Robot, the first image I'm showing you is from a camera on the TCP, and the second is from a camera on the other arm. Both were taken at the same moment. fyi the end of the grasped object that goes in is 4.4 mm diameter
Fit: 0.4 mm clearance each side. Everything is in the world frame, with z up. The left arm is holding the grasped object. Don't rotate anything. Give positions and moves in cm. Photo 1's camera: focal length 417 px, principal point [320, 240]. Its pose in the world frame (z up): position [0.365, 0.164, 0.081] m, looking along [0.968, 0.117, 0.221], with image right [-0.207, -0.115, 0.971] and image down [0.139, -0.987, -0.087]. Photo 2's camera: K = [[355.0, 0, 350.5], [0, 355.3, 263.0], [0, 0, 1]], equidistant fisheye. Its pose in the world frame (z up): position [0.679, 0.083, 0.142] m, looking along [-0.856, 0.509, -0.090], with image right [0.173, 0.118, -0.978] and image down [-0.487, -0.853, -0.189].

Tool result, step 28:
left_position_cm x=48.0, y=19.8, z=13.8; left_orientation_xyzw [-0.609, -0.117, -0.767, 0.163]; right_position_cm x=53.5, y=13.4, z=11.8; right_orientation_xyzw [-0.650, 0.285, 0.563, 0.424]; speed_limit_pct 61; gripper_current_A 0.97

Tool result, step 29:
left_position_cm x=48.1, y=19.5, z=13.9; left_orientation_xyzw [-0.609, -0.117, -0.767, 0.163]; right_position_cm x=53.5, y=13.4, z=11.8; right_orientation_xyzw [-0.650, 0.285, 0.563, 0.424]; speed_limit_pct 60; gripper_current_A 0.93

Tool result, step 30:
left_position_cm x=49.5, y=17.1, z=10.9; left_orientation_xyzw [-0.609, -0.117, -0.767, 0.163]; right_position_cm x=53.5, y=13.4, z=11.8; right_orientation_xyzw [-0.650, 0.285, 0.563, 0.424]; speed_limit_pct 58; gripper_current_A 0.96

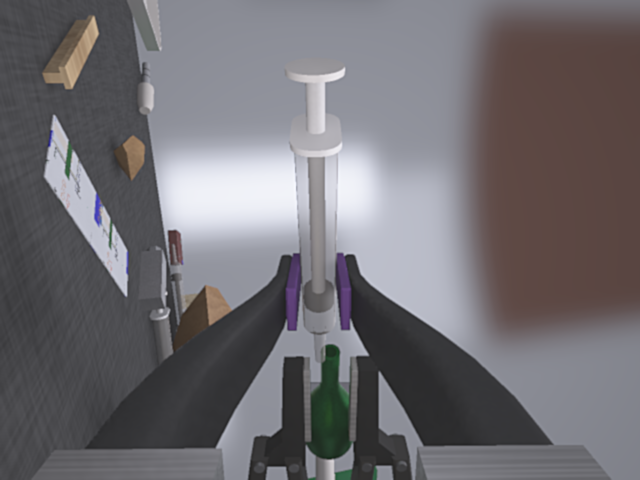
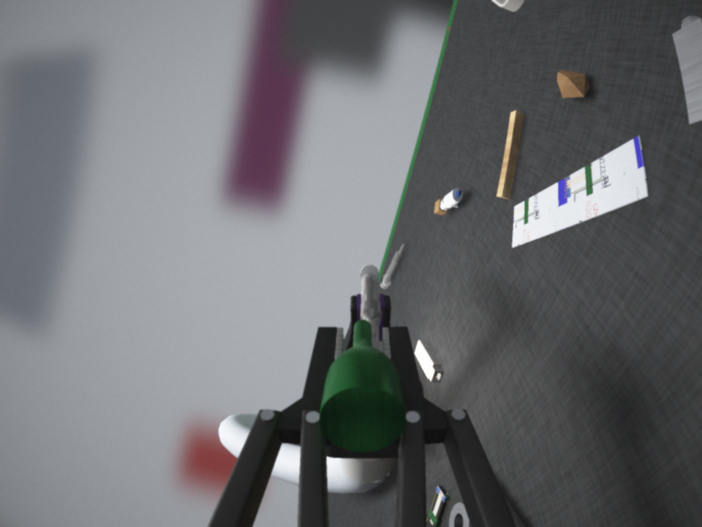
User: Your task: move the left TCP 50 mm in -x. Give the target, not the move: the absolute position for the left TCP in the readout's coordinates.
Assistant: x=44.5, y=17.1, z=10.9
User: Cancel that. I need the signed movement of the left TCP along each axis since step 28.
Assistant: x=1.5, y=-2.7, z=-2.9
